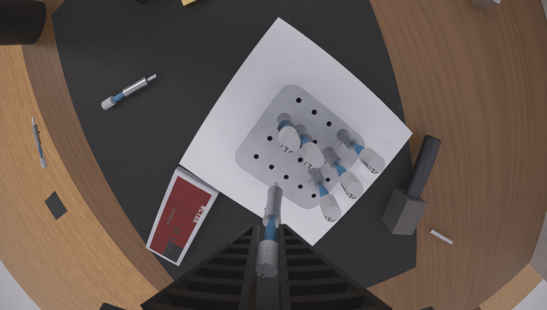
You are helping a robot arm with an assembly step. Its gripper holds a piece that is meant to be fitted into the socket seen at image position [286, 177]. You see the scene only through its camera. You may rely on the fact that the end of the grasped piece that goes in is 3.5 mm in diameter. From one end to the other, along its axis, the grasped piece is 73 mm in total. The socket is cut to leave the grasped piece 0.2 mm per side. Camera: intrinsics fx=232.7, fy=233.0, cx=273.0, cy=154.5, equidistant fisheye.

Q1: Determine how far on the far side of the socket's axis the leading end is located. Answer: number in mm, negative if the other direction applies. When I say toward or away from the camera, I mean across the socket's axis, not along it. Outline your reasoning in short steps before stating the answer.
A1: Leading end at (276, 184), socket at (286, 177)
Gap along the axis ≈ 24.2 mm
Pushed straight in, it lands at (275, 170)
Its miss has a component of 7.5 px closer to the camera
Scale that way ≈ 1.2 px/mm
Offset = 7.5 / 1.2 = 6.2 mm
So: -6.2

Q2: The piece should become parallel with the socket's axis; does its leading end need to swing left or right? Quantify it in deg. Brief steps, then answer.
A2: Leading end at (276, 184)
50 mm back along its center line: (270, 234)
If it were straight, that would be at (277, 229)
The difference has a component of 7.4 px left
At about 2.08 px/mm, that's 7.4 / 2.08 = 3.6 mm
Its back end leans asin(3.6 / 50) = 4° that way, so its leading end points right
So: 4° left

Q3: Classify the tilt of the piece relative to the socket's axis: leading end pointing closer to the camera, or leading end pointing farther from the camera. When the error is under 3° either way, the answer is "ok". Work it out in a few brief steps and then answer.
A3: Leading end at (276, 184)
50 mm back along its center line: (270, 234)
If it were straight, that would be at (277, 229)
The difference has a component of 5.3 px farther from the camera
At about 1.63 px/mm, that's 5.3 / 1.63 = 3.3 mm
Its back end leans asin(3.3 / 50) = 4° that way, so its leading end points closer to the camera
So: closer
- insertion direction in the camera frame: [0.00, -0.32, 0.95]
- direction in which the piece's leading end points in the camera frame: [0.07, -0.38, 0.92]
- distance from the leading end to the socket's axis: 9.9 mm
